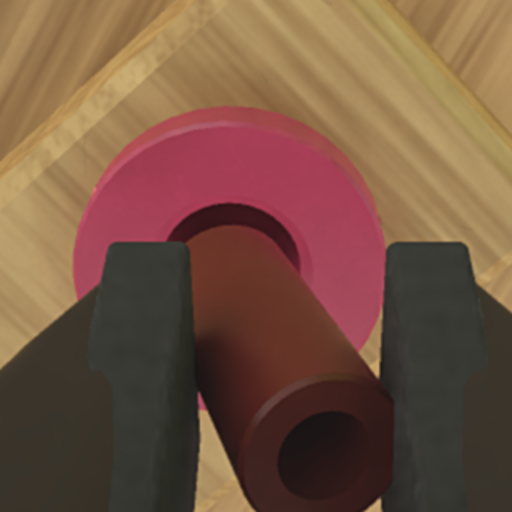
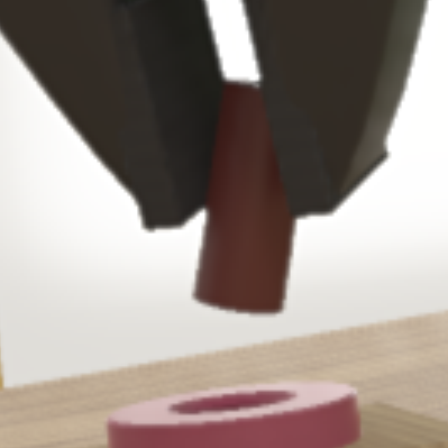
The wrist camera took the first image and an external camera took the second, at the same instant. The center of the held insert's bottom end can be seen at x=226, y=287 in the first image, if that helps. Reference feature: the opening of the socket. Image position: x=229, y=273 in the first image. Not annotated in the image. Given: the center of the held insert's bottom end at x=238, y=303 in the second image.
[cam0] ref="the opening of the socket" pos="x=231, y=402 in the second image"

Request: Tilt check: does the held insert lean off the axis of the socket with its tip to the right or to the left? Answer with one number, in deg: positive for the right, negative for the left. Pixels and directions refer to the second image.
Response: -15

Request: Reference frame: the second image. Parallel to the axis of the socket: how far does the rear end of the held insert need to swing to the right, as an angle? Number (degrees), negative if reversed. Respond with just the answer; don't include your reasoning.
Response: -15

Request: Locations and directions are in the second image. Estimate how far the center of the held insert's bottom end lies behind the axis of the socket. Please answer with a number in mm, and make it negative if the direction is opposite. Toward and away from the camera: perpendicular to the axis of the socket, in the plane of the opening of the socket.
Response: +3.1

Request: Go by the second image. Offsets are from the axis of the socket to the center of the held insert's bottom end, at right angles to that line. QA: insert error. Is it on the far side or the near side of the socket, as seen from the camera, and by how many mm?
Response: Far side, 3.1 mm

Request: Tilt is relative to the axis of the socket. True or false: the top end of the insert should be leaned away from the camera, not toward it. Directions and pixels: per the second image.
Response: True

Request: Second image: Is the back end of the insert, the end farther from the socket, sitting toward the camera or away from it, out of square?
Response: Toward the camera

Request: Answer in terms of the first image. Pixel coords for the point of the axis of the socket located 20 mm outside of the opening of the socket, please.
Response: x=217, y=379

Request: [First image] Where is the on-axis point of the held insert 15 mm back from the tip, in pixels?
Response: x=275, y=371

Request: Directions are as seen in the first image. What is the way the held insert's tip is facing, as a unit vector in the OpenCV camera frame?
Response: [-0.28, -0.24, 0.93]

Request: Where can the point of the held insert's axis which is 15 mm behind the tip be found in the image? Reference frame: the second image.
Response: x=257, y=178

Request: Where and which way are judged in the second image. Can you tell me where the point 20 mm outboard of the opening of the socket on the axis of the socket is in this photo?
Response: x=213, y=232

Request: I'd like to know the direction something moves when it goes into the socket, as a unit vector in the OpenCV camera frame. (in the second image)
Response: [0.10, 0.99, 0.07]

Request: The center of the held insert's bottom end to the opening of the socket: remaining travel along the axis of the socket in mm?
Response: 11.2 mm

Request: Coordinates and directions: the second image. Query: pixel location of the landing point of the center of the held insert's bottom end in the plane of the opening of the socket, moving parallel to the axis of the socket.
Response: x=248, y=396

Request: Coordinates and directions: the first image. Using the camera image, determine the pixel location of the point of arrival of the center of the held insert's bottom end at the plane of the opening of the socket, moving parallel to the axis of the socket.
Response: x=232, y=237
